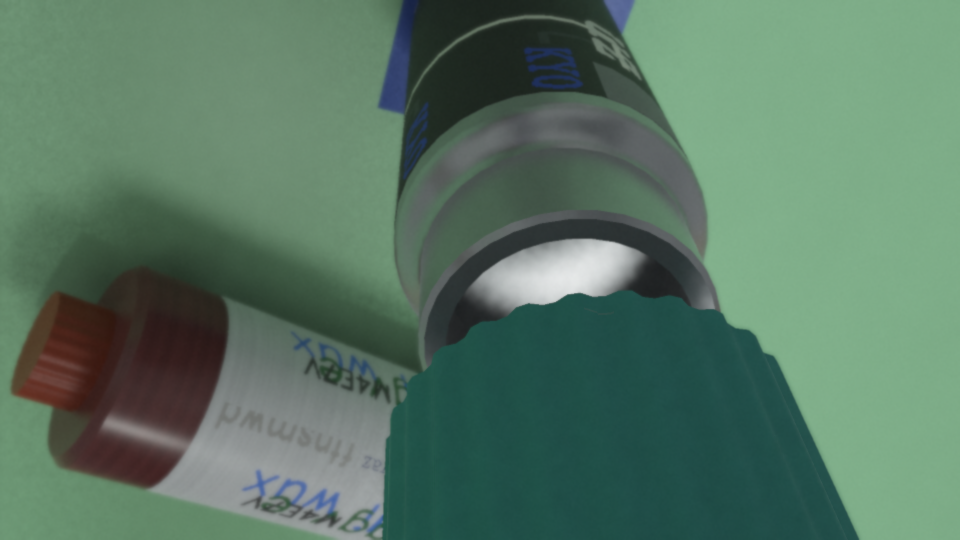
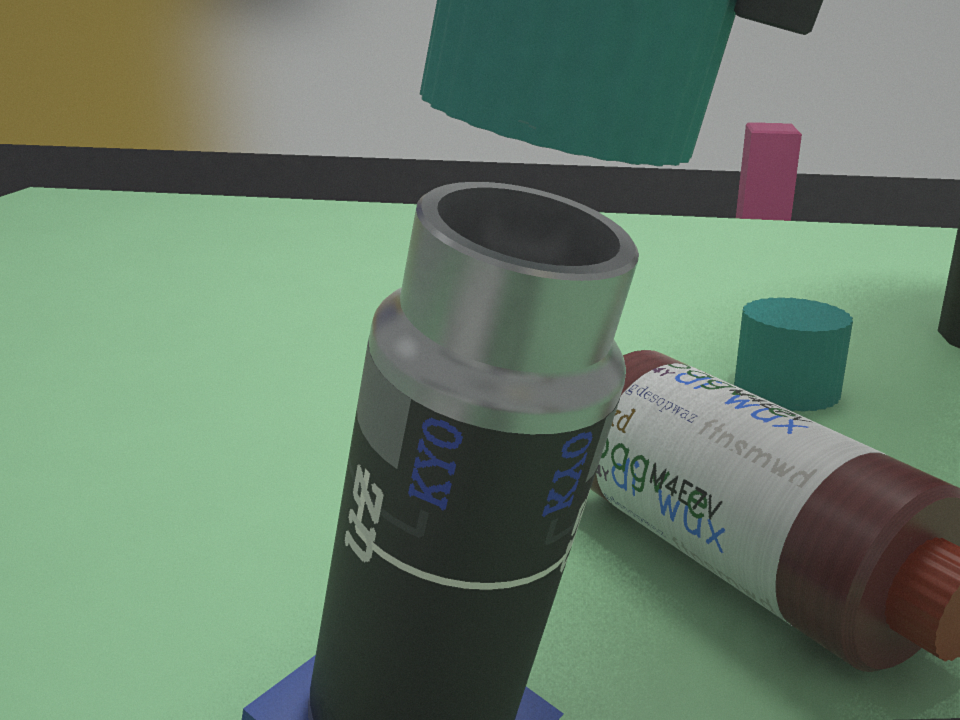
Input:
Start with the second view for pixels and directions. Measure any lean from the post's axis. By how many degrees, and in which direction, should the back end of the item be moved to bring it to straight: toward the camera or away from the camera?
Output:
5°, toward the camera
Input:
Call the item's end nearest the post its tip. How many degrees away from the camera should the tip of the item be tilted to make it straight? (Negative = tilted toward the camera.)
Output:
5°
